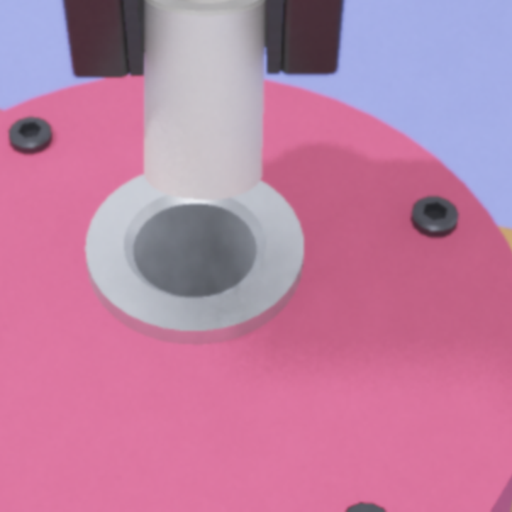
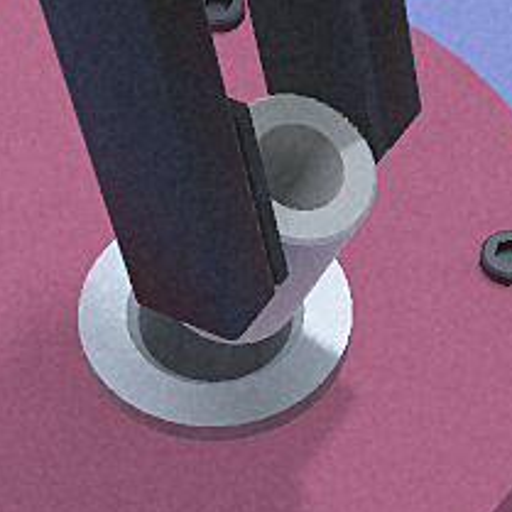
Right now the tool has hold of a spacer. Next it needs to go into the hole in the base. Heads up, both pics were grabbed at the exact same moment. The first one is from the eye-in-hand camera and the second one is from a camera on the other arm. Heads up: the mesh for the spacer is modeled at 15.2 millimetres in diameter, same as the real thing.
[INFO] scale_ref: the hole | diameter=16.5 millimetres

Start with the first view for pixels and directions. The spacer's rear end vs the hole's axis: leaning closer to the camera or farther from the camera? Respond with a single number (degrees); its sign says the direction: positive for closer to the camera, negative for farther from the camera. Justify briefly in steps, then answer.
Bottom at (203, 173)
20 mm back along its center line: (204, 28)
If it were straight, that would be at (201, 58)
The difference has a component of 36.9 px farther from the camera
At about 5.35 px/mm, that's 36.9 / 5.35 = 6.9 mm
Its rear end leans asin(6.9 / 20) = 20° that way, so its bottom points closer to the camera
=> -20
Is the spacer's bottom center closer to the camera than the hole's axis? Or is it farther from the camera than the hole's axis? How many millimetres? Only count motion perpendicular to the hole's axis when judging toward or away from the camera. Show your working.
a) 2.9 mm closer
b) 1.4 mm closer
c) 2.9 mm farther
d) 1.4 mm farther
The first view: bottom at (203, 173), hole at (194, 242)
The second view: bottom at (229, 273), hole at (215, 310)
Let g be the gap along the axis, d the offset away from the first view's camera, and s the offset to the right in the first view
s ≈ 1.2 mm
In the first view it looks 8.9 mm out along the axis: 0.66 g + 0.75 d = 8.9
In the second view it looks 3.6 mm out along the axis: 0.57 g - 0.48 d - 0.66 s = 3.6
Solving: g = 10.2 mm, d = 2.9 mm
=> c
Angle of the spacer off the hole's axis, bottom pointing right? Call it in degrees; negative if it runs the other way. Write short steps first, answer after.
Bottom at (203, 173)
20 mm back along its center line: (204, 28)
If it were straight, that would be at (201, 58)
The difference has a component of 3.3 px right
At about 8.11 px/mm, that's 3.3 / 8.11 = 0.4 mm
Its rear end leans asin(0.4 / 20) = 1° that way, so its bottom points left
=> -1
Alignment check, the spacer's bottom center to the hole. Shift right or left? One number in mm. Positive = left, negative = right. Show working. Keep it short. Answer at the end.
Bottom at (203, 173), hole at (194, 242)
Gap along the axis ≈ 10.2 mm
Pushed straight in, it lands at (203, 225)
Its miss has a component of 9.0 px right
Scale that way ≈ 7.48 px/mm
Offset = 9.0 / 7.48 = 1.2 mm
=> 1.2
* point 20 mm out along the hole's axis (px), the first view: (193, 135)
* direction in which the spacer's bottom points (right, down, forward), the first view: [-0.01, 0.94, 0.33]
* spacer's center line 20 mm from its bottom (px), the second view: (283, 190)
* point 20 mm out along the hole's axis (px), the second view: (208, 193)
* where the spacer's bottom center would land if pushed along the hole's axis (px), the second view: (232, 330)
